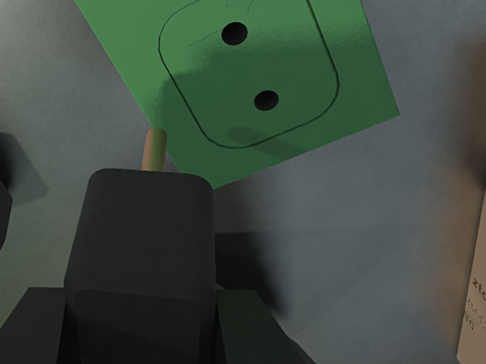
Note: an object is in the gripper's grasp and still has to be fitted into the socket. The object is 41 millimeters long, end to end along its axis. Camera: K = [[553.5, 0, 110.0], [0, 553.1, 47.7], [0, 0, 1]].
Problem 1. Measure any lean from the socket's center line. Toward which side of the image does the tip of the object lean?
Right
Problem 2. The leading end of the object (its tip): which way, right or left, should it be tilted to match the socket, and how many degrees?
Left, 9.4°
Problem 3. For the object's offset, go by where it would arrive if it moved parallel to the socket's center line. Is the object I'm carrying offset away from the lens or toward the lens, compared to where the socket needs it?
It's offset away from the lens.
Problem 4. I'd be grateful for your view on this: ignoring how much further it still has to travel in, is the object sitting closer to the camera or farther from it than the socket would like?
farther
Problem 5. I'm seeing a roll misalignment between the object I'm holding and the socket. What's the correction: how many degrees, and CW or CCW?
26.0° CCW
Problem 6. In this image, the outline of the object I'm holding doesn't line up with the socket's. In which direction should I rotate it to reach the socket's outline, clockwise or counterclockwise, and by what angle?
Counterclockwise, 26.0°.
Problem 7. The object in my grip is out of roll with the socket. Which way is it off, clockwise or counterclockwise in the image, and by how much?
Clockwise, by 26.0°.
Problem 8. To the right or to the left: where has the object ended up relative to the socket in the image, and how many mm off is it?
To the left, 25.2 mm
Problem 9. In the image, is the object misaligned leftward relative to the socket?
Yes
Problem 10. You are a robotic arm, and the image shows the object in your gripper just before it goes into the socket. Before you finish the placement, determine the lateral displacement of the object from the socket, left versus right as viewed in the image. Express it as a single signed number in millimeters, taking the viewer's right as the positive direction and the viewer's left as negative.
-25.2 mm
